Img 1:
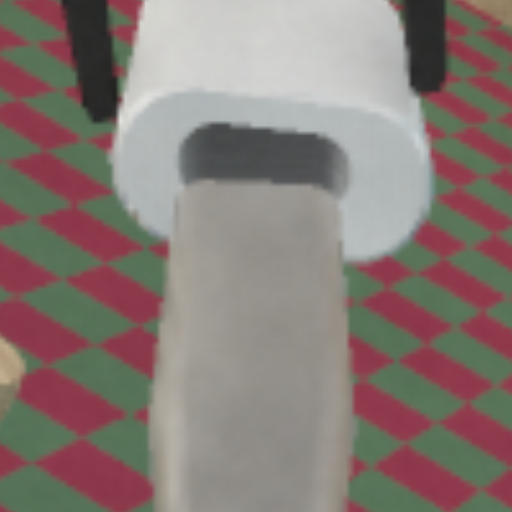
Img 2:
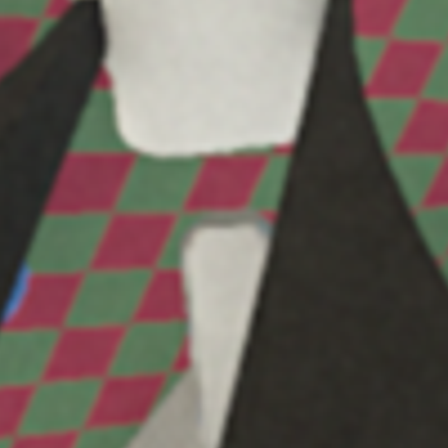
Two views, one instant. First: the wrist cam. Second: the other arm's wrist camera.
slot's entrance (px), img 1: (264, 168)
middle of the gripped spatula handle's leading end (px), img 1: (257, 200)
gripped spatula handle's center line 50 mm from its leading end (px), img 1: (252, 399)
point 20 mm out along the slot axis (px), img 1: (264, 227)
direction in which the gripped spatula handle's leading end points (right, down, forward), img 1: [-0.09, -0.49, 0.87]
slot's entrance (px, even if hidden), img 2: (225, 115)
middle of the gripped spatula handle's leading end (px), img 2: (229, 219)
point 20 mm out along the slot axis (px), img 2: (234, 223)
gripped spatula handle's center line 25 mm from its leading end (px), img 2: (239, 341)
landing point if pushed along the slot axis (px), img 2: (221, 124)
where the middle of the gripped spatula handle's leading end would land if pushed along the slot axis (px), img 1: (258, 150)
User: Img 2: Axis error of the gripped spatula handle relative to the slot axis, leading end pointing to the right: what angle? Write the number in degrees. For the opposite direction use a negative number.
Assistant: 0
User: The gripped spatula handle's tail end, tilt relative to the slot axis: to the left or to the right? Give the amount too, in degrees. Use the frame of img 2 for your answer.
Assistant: 0°
